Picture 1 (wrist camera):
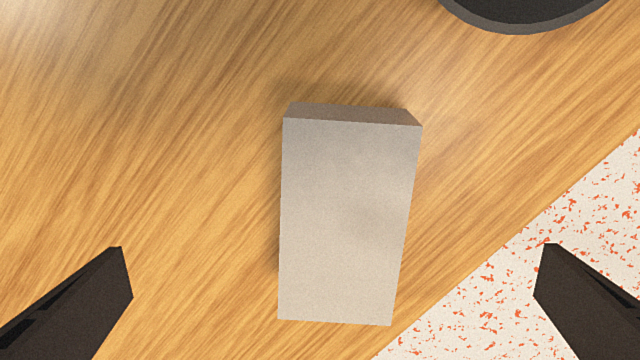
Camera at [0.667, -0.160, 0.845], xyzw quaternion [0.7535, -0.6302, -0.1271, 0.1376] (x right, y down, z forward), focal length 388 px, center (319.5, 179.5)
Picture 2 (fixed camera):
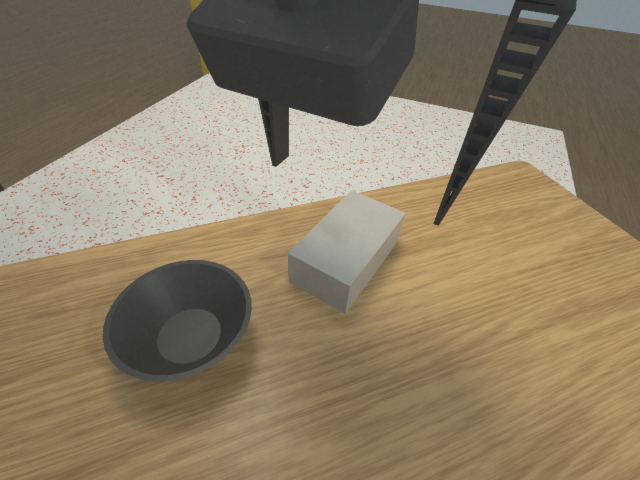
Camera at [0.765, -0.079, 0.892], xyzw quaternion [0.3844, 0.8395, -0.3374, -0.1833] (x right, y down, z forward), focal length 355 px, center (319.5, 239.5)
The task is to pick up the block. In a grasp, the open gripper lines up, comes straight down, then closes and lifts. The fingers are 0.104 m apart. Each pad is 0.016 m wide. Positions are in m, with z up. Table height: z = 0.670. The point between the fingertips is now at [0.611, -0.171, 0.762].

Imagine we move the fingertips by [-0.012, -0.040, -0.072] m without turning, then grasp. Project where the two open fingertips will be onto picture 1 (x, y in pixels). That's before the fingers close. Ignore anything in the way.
[296, 213] and [533, 211]

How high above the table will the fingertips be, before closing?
0.020 m

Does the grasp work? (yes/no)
no

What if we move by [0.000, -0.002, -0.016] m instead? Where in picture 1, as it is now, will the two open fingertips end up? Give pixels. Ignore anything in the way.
[162, 241] and [517, 238]

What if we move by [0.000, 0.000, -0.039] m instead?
[181, 206] and [480, 203]
